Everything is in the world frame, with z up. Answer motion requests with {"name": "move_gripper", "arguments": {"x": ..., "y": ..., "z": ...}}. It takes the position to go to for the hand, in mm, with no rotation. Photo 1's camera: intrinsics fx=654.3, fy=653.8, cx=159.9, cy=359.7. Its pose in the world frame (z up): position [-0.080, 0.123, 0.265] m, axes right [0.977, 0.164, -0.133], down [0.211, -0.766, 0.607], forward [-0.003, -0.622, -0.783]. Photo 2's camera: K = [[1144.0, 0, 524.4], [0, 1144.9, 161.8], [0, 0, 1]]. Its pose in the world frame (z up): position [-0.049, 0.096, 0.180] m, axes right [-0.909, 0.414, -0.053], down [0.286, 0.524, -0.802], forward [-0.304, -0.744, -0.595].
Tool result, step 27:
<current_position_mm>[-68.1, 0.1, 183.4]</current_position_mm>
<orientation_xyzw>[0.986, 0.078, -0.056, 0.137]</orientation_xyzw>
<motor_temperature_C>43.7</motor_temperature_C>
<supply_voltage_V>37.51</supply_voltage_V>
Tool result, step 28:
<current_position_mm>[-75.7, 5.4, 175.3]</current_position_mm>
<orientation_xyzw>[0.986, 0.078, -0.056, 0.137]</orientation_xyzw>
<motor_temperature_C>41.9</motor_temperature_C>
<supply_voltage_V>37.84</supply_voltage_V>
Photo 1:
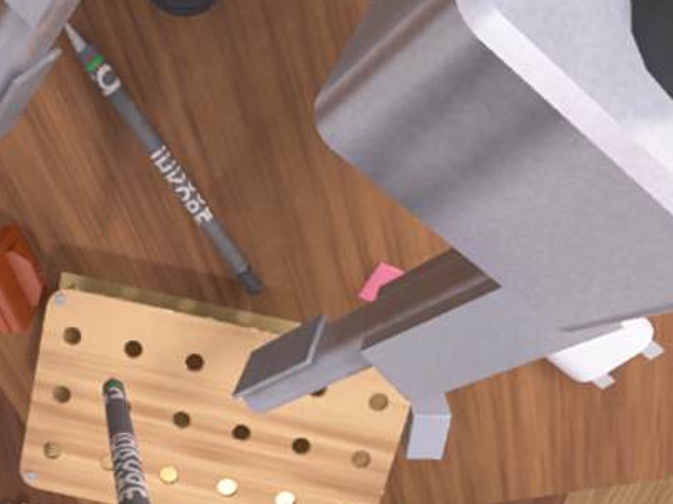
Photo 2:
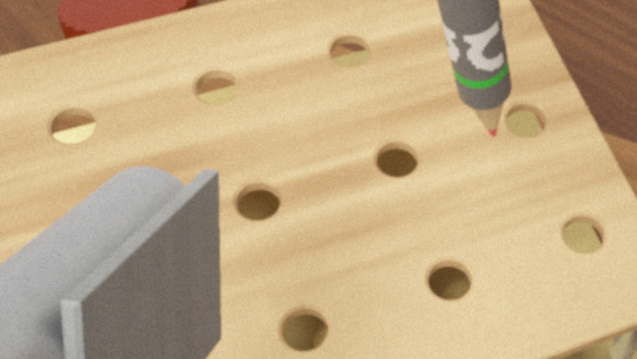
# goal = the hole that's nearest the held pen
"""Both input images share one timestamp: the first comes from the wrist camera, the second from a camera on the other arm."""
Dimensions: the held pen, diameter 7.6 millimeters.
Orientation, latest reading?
[0.986, 0.078, -0.056, 0.137]
